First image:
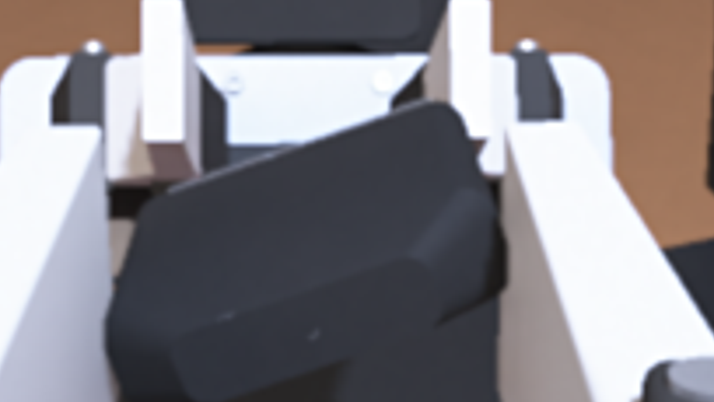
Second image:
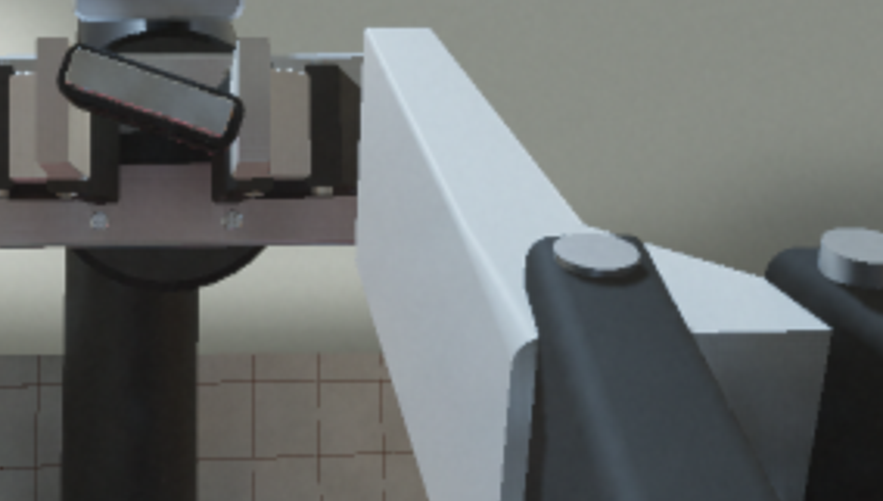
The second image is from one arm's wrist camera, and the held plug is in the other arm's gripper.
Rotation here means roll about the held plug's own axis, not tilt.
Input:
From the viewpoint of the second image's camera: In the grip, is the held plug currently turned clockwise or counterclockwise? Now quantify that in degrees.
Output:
Clockwise, 19°
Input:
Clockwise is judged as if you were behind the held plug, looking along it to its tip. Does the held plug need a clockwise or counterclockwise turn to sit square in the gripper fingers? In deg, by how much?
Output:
Clockwise, 19°
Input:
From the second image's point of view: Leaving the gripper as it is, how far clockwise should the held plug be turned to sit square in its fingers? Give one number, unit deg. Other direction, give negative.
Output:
-19
